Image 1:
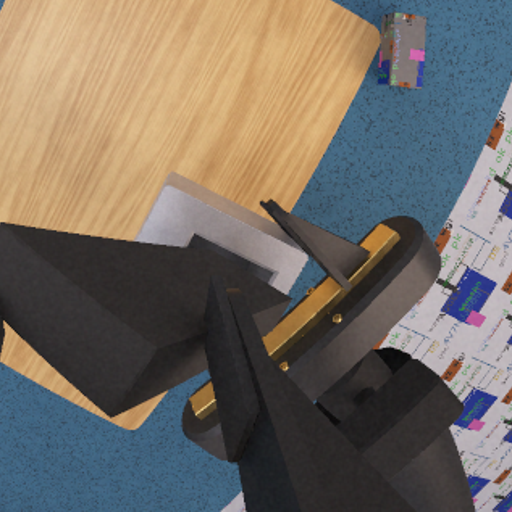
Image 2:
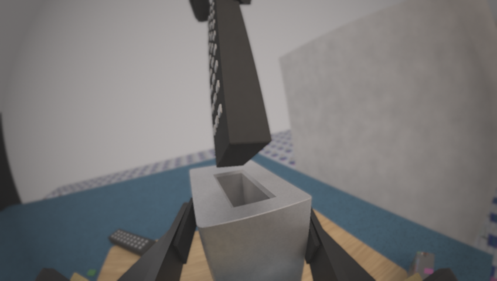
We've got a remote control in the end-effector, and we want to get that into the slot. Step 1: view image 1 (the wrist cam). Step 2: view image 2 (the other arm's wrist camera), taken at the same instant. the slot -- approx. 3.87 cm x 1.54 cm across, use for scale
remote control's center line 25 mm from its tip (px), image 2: (231, 105)
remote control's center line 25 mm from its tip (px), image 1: (224, 293)
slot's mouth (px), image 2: (238, 184)
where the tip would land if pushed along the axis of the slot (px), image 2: (241, 189)
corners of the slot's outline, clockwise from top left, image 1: (194, 234), (274, 273), (256, 304), (176, 265)
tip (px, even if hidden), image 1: (242, 289)
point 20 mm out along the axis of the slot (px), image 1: (229, 285)
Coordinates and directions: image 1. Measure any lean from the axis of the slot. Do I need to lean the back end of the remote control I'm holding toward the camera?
No.
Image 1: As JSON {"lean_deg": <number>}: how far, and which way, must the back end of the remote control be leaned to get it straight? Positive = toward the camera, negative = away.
{"lean_deg": -23}
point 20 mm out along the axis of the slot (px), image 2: (234, 142)
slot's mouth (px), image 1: (226, 270)
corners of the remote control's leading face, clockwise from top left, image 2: (231, 144), (270, 142), (243, 165), (217, 167)
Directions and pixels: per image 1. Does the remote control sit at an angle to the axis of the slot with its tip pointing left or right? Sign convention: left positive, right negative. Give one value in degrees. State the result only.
-16
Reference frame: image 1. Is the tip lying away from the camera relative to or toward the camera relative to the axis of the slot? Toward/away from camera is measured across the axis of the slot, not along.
away
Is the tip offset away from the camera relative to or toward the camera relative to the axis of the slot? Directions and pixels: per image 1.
away
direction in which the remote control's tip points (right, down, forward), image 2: [0.14, 0.94, -0.31]
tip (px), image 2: (238, 157)
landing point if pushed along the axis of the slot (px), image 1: (239, 278)
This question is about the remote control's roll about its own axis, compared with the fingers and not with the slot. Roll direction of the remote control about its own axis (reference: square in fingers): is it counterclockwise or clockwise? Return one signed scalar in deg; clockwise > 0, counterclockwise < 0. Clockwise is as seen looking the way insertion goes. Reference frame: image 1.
+34
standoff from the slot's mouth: 14.6 mm
